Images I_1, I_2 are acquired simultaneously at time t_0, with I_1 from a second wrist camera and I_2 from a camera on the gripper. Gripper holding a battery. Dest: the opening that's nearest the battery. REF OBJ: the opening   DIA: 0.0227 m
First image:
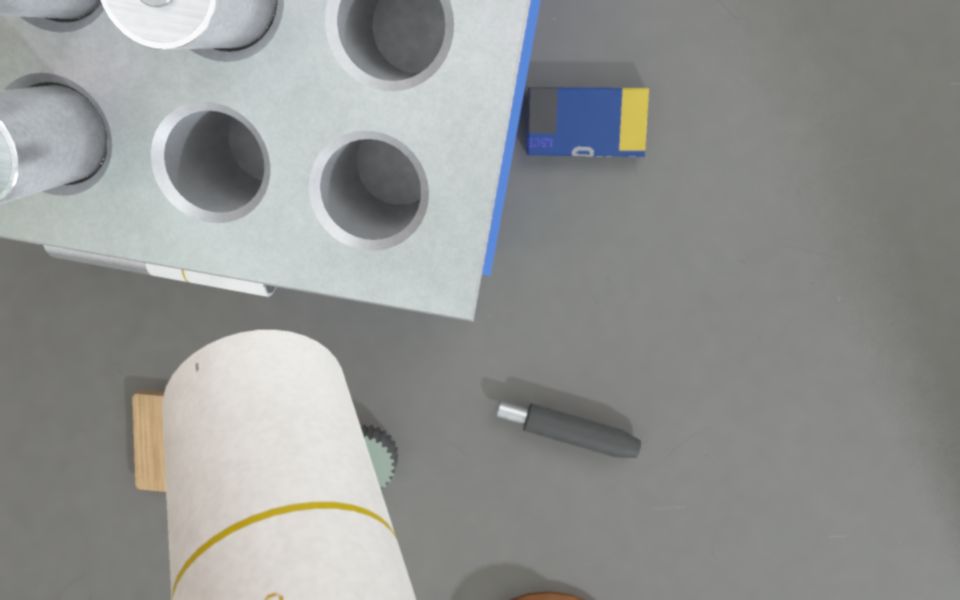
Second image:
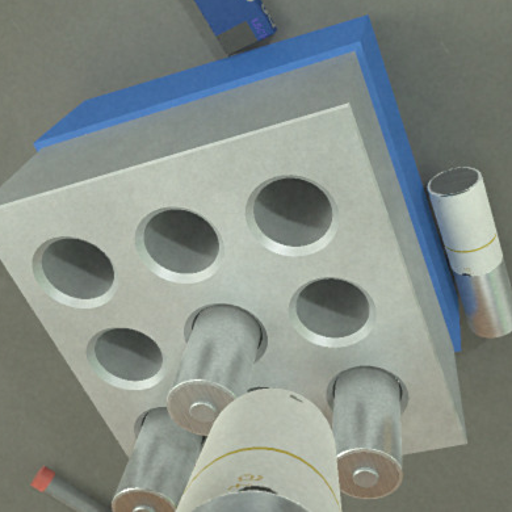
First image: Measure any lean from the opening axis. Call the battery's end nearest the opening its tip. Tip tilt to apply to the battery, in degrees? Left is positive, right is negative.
-23°
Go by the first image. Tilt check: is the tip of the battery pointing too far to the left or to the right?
left
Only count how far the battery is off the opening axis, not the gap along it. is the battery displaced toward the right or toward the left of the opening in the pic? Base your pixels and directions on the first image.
toward the right
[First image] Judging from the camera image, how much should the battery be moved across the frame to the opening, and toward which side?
2.4 mm toward the left
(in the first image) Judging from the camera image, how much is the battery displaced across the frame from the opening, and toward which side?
2.4 mm toward the right
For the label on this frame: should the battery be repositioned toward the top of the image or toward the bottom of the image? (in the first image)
Top
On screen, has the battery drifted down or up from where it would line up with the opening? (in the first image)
Down
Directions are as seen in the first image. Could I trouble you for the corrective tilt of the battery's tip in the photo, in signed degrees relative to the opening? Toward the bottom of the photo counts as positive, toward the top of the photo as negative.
+18°
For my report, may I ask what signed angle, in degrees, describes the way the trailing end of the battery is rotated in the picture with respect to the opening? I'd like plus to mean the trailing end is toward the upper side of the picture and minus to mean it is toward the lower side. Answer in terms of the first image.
-18°
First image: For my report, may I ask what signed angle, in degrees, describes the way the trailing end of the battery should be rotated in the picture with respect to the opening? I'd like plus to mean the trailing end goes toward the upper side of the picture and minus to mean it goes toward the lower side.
+18°
